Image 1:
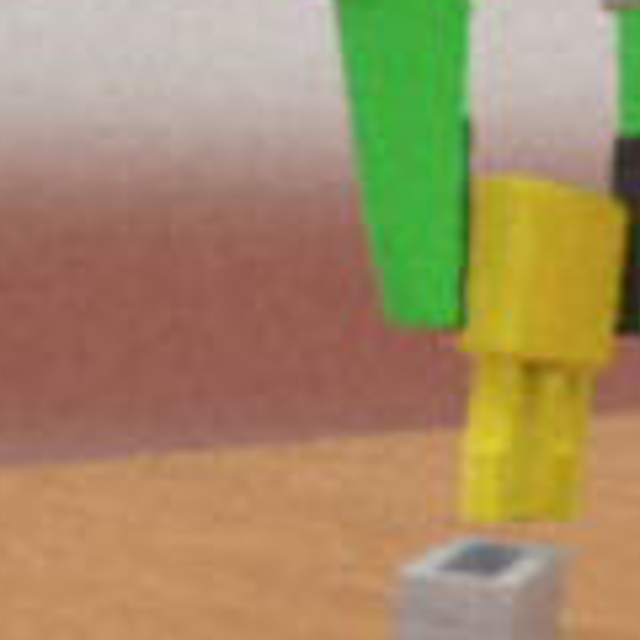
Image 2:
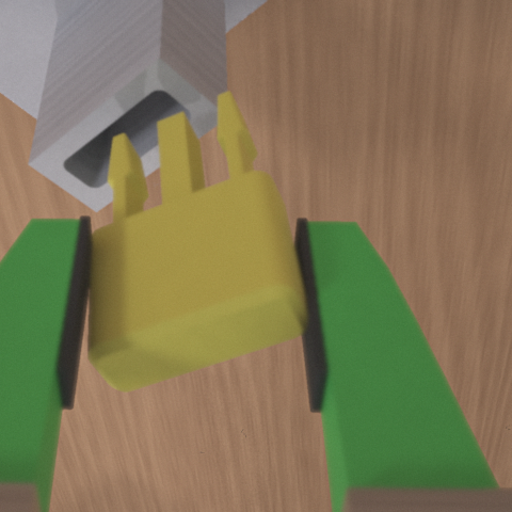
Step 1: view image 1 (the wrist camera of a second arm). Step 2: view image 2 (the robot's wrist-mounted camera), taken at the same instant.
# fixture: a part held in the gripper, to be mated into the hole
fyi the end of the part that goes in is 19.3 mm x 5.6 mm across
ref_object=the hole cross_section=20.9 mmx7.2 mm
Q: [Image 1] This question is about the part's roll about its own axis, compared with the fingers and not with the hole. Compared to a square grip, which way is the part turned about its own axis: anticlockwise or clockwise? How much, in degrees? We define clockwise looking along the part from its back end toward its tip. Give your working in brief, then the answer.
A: Across its tip, its midline runs from (498, 517) to (537, 523)
Square in the fingers, that would run from (504, 517) to (531, 523)
So it's rolled about 24° anticlockwise
Answer: 24° anticlockwise
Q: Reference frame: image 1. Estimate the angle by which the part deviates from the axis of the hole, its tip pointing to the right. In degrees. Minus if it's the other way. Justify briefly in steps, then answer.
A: Tip at (517, 520)
30 mm back along its center line: (545, 262)
If it were straight, that would be at (538, 261)
The difference has a component of 7.1 px to the right
At about 8.7 px/mm, that's 7.1 / 8.7 = 0.8 mm
Its back end leans asin(0.8 / 30) = 2° that way, so its tip points to the left
Answer: -2
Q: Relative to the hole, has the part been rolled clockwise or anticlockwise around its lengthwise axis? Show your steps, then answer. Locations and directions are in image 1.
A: Across its tip, its midline runs from (498, 517) to (537, 523)
Matched to the hole, that would run from (494, 517) to (541, 523)
So it's rolled about 20° clockwise
Answer: Clockwise
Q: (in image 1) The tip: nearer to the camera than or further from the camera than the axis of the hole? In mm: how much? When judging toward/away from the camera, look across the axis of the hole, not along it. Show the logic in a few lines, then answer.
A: Image 1: tip at (517, 520), hole at (484, 560)
Image 2: tip at (178, 129), hole at (125, 141)
Let g be the gap along the axis, d the offset away from image 1's camera, and s the offset to the right in image 1
s ≈ 3.5 mm
In image 1 it looks 5.0 mm out along the axis: 0.98 g + 0.18 d = 5.0
In image 2 it looks -2.3 mm out along the axis: 0.65 g - 0.68 d + 0.35 s = -2.3
Solving: g = 3.5 mm, d = 8.6 mm
Answer: 8.6 mm further
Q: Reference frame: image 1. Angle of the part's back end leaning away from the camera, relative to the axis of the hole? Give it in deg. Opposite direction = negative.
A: +5
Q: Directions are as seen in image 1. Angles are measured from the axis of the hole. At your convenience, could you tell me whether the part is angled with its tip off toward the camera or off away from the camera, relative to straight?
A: Toward
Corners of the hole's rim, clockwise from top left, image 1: (430, 571), (475, 542), (534, 549), (493, 579)
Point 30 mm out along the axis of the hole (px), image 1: (504, 295)
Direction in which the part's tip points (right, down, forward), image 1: [-0.11, 0.98, 0.14]
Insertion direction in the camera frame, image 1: [-0.09, 0.97, 0.23]
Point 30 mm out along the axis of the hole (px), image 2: (110, 304)
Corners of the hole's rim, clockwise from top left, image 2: (58, 165), (159, 85), (195, 116), (95, 191)
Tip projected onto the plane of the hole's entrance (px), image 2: (179, 113)
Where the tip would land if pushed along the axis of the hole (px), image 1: (515, 549)
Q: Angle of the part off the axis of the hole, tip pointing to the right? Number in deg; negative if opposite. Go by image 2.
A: -4
